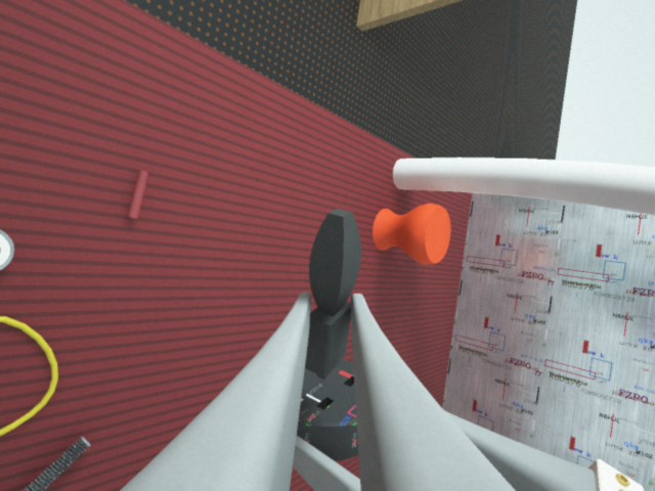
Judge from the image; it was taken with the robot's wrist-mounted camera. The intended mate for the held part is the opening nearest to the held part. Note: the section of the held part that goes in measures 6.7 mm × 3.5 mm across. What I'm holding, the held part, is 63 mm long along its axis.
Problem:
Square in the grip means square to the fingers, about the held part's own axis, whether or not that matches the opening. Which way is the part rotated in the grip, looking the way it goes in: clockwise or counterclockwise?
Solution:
clockwise
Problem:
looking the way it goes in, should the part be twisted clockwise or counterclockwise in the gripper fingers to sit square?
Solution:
counterclockwise
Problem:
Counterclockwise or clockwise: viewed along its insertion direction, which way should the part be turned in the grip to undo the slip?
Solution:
It should be turned counterclockwise in the grip.
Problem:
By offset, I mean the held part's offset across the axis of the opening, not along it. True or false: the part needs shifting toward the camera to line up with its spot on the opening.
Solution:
False
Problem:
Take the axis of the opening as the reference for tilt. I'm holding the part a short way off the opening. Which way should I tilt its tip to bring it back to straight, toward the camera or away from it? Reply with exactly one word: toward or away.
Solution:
toward
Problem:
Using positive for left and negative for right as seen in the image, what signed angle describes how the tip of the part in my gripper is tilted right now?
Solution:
3°
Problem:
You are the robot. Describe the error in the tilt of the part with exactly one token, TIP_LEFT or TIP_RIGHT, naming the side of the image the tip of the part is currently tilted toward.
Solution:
TIP_LEFT
